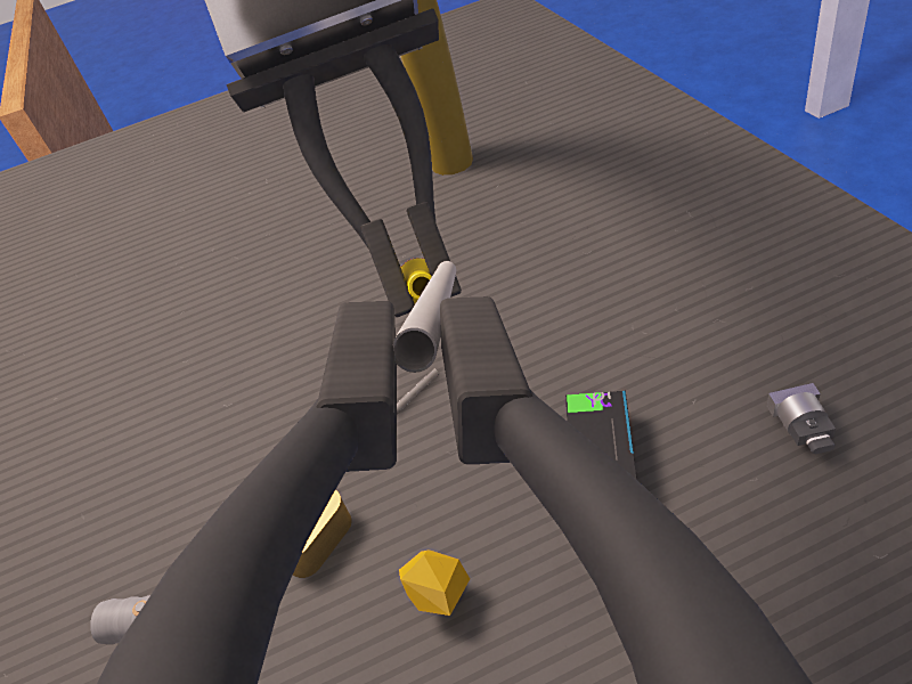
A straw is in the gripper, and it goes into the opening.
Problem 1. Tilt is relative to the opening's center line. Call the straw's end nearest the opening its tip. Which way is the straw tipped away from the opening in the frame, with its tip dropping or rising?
rising
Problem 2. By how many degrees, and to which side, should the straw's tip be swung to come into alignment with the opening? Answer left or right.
5 degrees, left
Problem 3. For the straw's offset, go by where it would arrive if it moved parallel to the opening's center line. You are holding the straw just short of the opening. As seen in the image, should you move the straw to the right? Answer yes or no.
No
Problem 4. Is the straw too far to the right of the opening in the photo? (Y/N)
Y
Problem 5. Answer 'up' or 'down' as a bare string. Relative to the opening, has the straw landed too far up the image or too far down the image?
up
